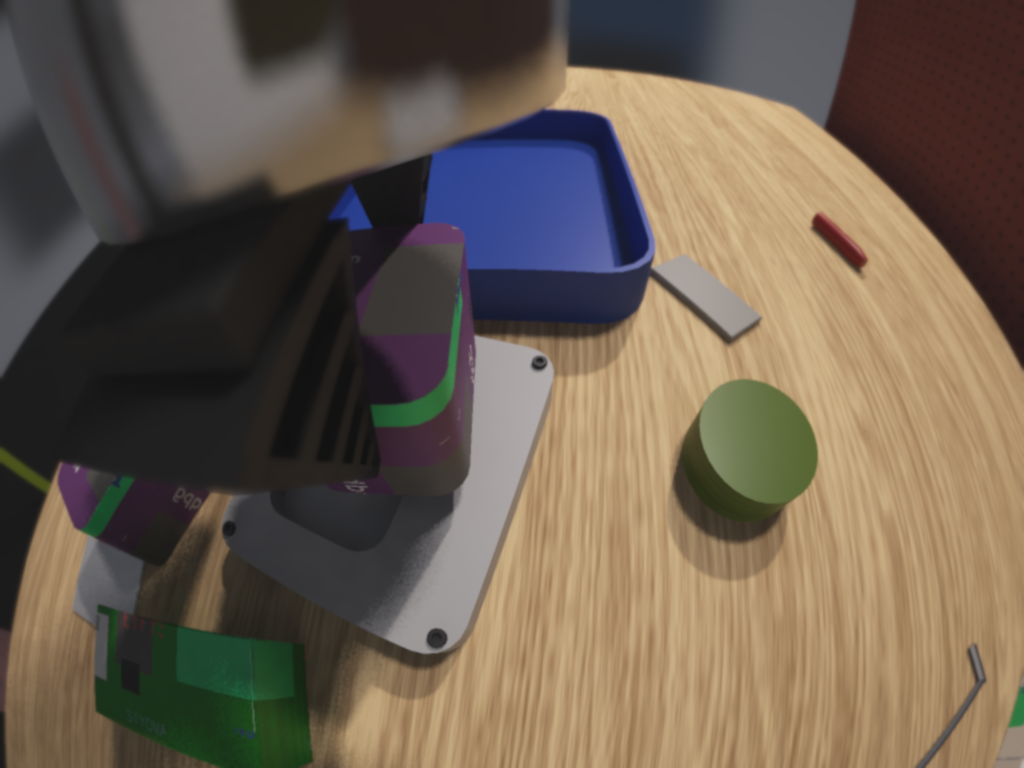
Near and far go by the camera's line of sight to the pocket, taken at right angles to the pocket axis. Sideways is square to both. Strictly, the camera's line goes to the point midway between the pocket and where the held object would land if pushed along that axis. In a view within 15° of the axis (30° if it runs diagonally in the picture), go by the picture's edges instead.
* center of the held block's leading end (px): [399, 404]

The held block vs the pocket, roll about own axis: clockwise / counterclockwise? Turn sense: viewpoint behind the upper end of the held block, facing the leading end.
counterclockwise

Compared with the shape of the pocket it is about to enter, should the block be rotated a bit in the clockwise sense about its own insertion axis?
Yes
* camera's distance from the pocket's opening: 12.2 cm

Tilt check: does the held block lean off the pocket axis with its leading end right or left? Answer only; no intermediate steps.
left

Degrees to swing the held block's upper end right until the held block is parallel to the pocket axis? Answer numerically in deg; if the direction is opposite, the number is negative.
-2.0
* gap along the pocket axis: 10 mm
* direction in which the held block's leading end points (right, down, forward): [0.01, 0.59, 0.81]
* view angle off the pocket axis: 35.1°
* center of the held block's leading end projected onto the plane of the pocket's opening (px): [409, 423]
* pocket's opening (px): [352, 450]
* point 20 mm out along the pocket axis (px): [325, 414]
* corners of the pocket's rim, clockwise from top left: [341, 366], [450, 395], [374, 561], [261, 504]
